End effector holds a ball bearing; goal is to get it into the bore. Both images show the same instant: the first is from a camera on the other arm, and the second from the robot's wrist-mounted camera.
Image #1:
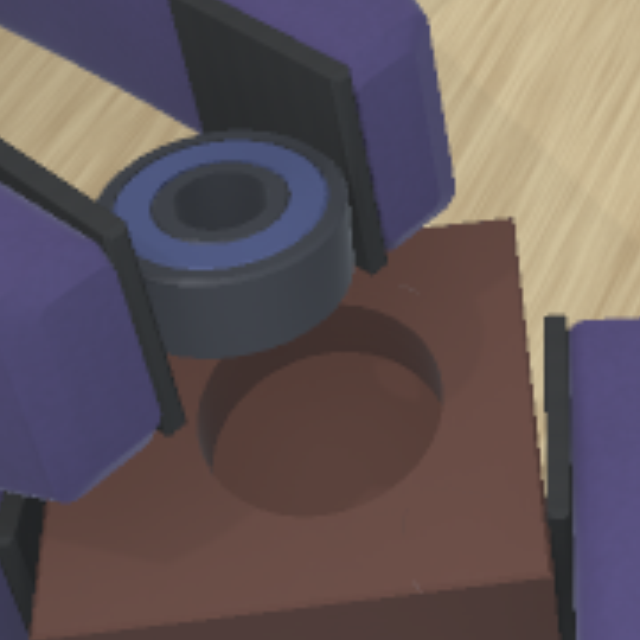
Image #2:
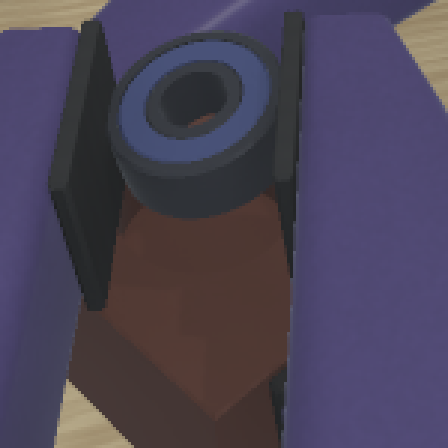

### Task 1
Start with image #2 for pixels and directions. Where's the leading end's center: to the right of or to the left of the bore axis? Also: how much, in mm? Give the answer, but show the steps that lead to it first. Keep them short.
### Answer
Leading end at (210, 141), bore at (205, 202)
Gap along the axis ≈ 13.0 mm
Pushed straight in, it lands at (215, 240)
Its miss has a component of 8.2 px right
Scale that way ≈ 10.19 px/mm
Offset = 8.2 / 10.19 = 0.8 mm
Answer: Right, 0.8 mm

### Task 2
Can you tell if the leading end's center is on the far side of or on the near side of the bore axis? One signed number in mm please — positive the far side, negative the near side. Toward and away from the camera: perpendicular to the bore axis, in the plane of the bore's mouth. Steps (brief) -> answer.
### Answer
Image #2: leading end at (210, 141), bore at (205, 202)
Image #1: leading end at (229, 273), bore at (320, 405)
Let g be the gap along the axis, d the offset away from image #2's camera, and s the offset to the right in image #2
s ≈ 0.8 mm
In image #2 it looks 5.4 mm out along the axis: 0.69 g + 0.72 d = 5.4
In image #1 it looks 10.1 mm out along the axis: 0.57 g - 0.63 d - 0.53 s = 10.1
Solving: g = 13.0 mm, d = -5.0 mm
Answer: -5.0

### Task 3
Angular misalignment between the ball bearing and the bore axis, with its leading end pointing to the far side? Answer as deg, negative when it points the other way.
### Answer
6

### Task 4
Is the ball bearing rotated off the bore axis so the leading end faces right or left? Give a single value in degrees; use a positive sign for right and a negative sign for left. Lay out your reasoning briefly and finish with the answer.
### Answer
Leading end at (210, 141)
10 mm back along its center line: (183, 70)
If it were straight, that would be at (206, 59)
The difference has a component of 23.9 px left
At about 11.24 px/mm, that's 23.9 / 11.24 = 2.1 mm
Its back end leans asin(2.1 / 10) = 12° that way, so its leading end points right
Answer: 12
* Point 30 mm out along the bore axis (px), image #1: (253, 126)
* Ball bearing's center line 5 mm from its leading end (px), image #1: (222, 215)
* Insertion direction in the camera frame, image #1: [0.04, 0.73, 0.68]
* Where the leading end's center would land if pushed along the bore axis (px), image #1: (260, 383)
